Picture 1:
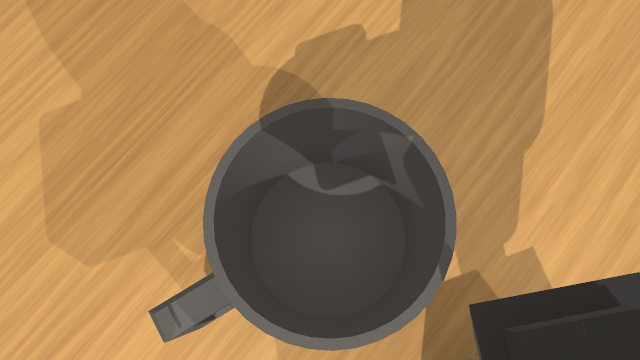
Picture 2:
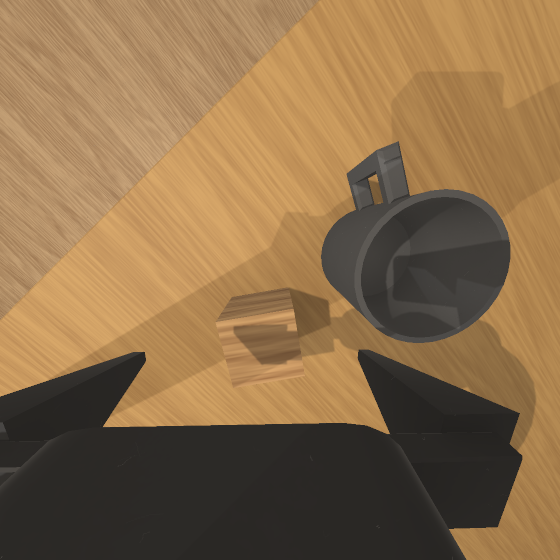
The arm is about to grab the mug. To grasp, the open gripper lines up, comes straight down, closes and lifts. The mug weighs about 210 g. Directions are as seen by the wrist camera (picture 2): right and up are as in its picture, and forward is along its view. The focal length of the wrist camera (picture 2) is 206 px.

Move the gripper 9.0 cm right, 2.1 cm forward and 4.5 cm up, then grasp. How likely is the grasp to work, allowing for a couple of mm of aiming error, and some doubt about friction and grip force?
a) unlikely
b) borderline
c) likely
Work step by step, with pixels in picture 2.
Open fingertips: (335, 259) and (505, 259)
Their height above the table: 7.3 cm
Way in: clear.
The fingers overlap it by 0.7 cm from their tips.
Width at the pads: 7.9 cm
Once gripped, the pads press on it head-on.
Weight: about 210 g
Center of mass: (383, 252), 0.4 cm horizontally from the middle of where it's gripped
The pads can hold that.
Answer: c

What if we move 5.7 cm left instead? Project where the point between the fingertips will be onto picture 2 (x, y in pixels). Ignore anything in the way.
(125, 355)
